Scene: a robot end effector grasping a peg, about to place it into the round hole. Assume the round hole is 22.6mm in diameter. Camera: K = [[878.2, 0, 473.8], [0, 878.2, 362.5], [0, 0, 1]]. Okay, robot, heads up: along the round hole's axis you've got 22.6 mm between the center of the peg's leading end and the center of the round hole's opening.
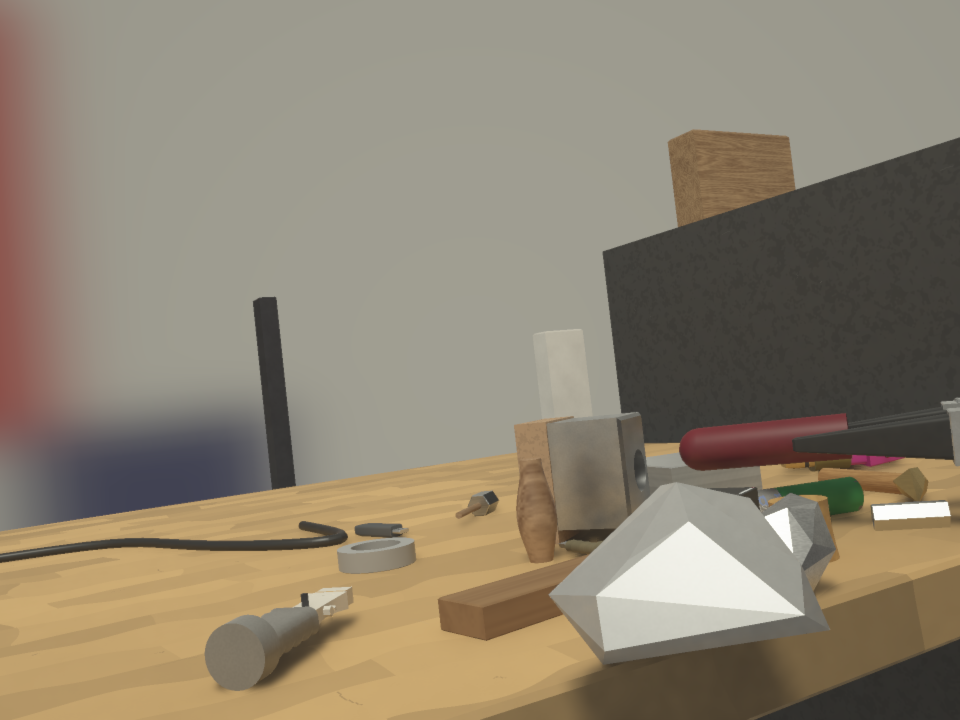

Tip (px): (679,451)
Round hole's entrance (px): (640,470)
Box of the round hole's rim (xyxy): [633, 449, 645, 491]
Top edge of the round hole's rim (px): (638,449)
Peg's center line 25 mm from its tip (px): (728,446)
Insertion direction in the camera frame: [-0.90, 0.12, 0.43]
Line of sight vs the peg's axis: 78.8°
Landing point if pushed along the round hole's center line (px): (637,454)
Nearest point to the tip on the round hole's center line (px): (682,467)
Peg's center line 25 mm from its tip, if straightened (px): (728,447)
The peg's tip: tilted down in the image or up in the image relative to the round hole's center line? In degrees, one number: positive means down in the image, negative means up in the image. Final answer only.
1.1
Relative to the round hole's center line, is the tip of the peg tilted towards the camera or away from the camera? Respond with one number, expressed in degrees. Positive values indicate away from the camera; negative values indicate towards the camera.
-1.5
